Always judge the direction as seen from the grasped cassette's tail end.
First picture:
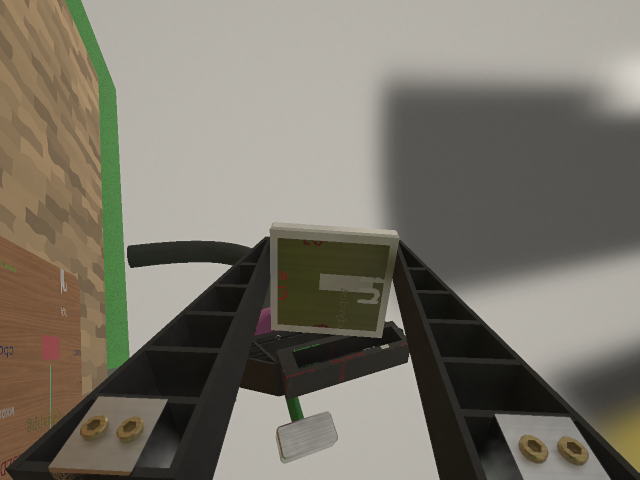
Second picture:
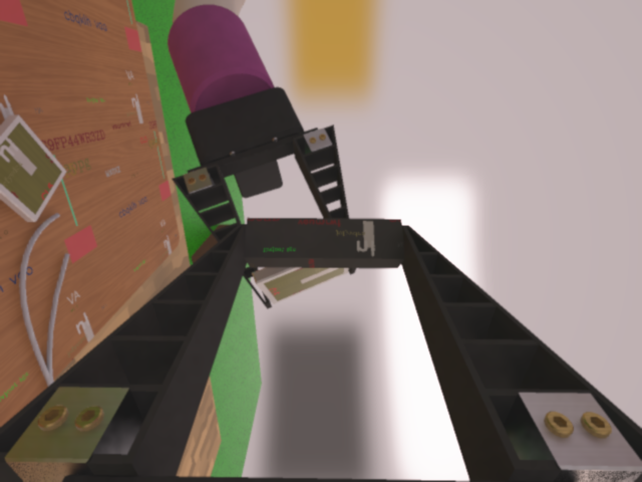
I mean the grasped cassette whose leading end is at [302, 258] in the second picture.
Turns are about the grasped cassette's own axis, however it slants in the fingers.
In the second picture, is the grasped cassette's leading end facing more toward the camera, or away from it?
Toward
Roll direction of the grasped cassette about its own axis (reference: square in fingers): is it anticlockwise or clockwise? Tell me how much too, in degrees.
0°
